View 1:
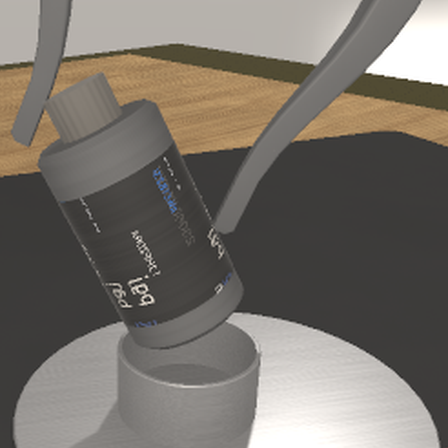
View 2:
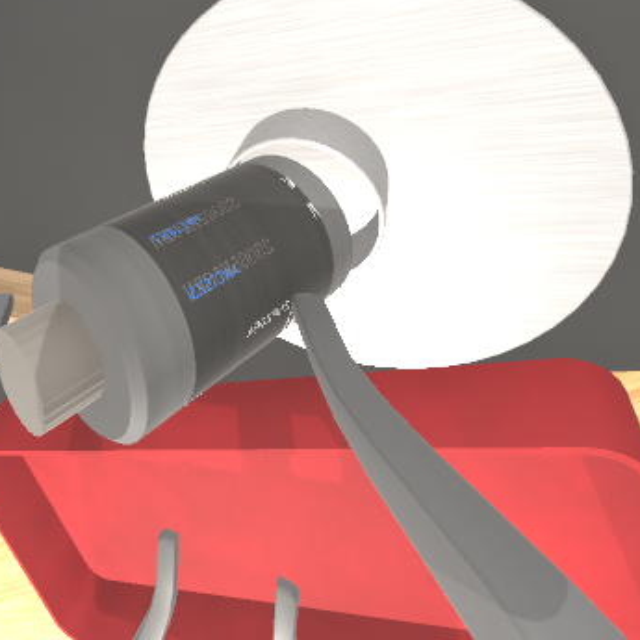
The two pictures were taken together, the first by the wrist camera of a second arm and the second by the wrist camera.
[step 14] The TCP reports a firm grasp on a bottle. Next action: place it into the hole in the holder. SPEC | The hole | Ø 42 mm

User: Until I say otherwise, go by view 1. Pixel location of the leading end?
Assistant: [189, 316]

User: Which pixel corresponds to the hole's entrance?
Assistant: [189, 346]

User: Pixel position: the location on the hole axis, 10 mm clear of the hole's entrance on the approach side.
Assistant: [190, 318]

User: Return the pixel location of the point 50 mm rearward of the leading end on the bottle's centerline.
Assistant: [117, 174]

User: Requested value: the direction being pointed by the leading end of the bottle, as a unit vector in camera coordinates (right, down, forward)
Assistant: [0.44, 0.83, 0.34]

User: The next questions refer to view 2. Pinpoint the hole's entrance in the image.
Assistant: [296, 214]

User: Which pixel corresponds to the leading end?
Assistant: [290, 223]

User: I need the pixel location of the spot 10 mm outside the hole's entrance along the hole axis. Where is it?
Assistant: [289, 234]

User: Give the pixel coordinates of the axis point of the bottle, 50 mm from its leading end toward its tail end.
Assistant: [138, 311]

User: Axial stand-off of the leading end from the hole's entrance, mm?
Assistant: 8.9 mm

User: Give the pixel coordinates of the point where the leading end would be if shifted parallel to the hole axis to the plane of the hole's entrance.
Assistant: [297, 205]

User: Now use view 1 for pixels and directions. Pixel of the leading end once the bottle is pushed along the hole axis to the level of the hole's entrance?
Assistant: [188, 341]

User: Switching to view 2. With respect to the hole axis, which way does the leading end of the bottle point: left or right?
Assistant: right

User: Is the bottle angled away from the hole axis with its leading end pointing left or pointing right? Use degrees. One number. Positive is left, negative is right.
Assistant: -27

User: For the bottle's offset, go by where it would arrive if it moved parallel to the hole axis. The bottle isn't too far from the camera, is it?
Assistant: No, it isn't.

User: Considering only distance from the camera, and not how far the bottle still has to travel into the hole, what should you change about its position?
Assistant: Move it farther from the camera

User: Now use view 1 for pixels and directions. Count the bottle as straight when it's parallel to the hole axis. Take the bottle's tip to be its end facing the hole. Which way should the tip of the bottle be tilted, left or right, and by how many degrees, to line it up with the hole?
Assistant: Left, 27 degrees

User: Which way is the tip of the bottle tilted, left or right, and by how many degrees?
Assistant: Right, 27 degrees
